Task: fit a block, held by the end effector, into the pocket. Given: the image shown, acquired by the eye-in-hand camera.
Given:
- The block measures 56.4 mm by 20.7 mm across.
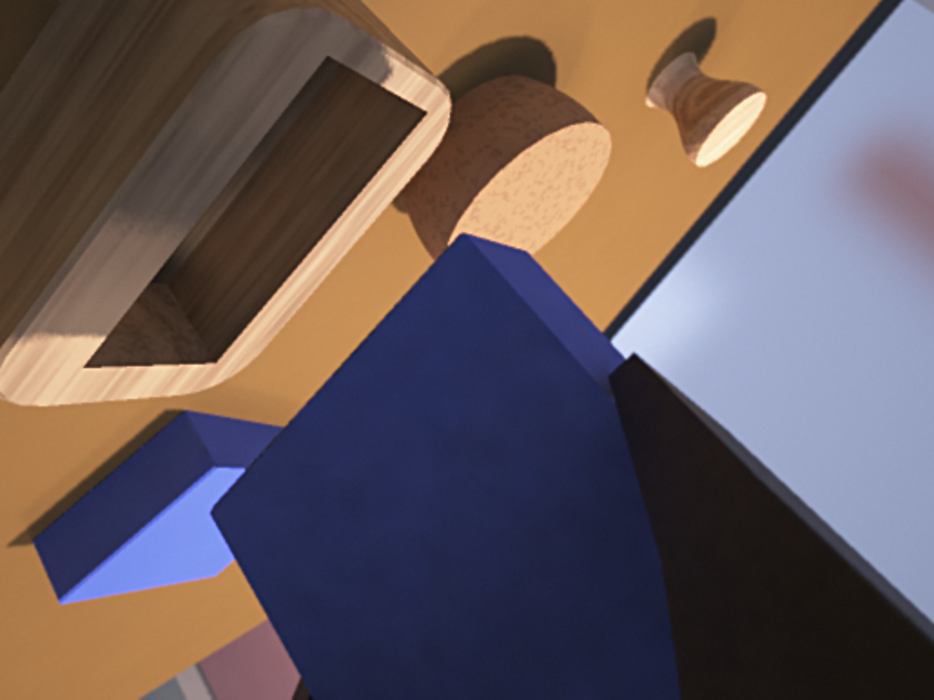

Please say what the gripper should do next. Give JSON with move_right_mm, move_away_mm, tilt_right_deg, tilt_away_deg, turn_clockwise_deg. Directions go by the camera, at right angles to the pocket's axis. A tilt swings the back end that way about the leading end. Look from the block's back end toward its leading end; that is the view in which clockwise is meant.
{"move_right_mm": -0.7, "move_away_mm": -1.4, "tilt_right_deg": 0, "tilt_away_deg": 0, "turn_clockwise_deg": 0}

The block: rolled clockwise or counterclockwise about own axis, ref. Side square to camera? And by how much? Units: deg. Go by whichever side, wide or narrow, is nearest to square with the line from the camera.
counterclockwise, 29°

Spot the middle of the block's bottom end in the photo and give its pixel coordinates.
(369, 375)

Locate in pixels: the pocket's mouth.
(262, 235)

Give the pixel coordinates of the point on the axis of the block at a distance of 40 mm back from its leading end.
(542, 612)

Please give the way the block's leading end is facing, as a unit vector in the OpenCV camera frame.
[-0.61, -0.69, 0.38]

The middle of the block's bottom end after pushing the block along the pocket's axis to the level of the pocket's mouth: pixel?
(268, 236)

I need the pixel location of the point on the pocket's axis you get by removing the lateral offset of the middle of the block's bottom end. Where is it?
(363, 375)

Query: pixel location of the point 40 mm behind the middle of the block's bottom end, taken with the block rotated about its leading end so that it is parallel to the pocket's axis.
(542, 612)

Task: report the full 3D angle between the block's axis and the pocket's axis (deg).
0°
